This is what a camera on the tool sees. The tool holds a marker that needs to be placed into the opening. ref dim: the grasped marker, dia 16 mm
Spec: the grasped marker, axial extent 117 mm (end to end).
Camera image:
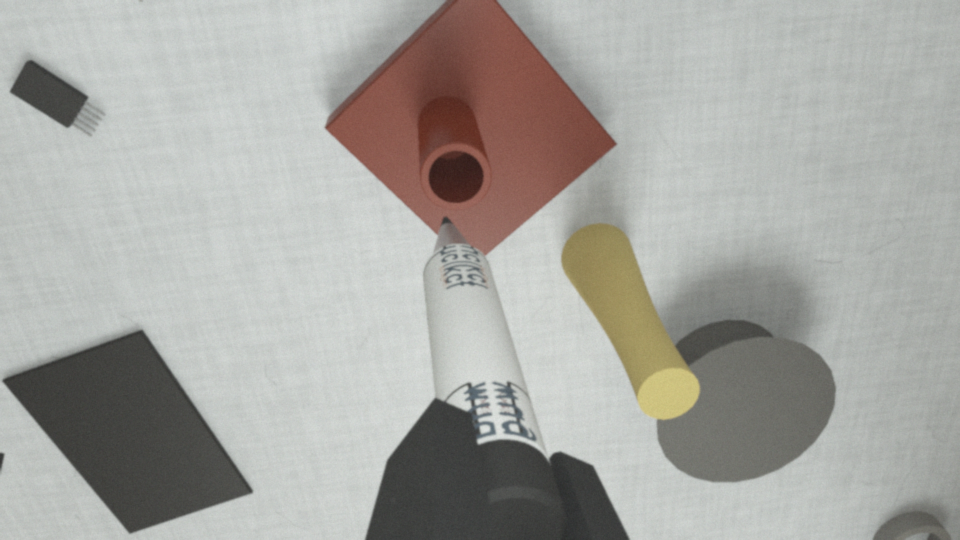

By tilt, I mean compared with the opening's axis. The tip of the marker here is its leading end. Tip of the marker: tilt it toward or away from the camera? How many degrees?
Toward, 2°
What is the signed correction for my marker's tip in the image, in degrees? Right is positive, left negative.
2°
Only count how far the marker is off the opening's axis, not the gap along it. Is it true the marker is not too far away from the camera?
No
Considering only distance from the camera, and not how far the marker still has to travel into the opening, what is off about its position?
It is too far from the camera
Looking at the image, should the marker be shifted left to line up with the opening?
No
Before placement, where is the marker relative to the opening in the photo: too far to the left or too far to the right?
It's too far to the left.
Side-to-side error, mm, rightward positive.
-4.7 mm
